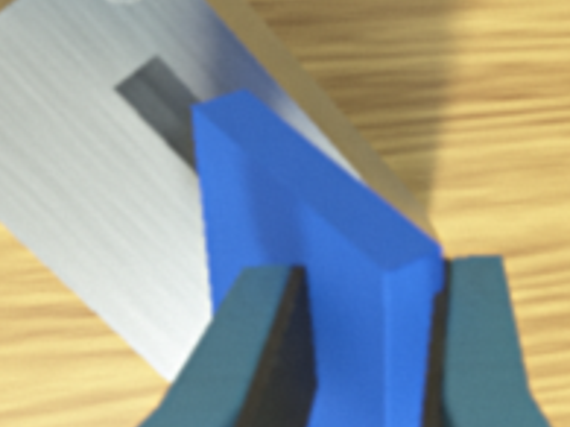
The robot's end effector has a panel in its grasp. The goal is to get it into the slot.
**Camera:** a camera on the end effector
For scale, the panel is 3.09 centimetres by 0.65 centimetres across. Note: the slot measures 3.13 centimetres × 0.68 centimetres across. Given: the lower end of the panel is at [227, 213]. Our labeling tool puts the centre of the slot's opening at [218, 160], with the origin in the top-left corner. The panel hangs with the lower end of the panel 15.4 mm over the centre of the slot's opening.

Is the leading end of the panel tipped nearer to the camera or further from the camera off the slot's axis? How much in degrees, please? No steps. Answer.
nearer, 10°

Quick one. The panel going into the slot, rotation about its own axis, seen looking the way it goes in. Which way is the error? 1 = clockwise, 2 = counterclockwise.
1

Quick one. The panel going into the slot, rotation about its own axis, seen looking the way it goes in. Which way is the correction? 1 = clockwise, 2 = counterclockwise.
2

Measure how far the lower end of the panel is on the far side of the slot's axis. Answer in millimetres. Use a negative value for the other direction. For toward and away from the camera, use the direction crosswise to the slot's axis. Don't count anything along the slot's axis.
0.1

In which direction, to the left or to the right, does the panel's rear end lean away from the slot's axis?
right

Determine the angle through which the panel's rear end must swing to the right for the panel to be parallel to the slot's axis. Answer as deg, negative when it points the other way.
-24

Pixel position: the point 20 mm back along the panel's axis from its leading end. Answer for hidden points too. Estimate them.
[320, 301]

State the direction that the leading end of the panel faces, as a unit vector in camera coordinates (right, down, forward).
[-0.63, -0.40, 0.67]

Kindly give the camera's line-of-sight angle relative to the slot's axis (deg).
23°

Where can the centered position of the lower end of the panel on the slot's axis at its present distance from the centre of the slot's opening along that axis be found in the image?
[227, 212]

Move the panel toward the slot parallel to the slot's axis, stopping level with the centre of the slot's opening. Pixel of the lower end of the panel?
[219, 161]
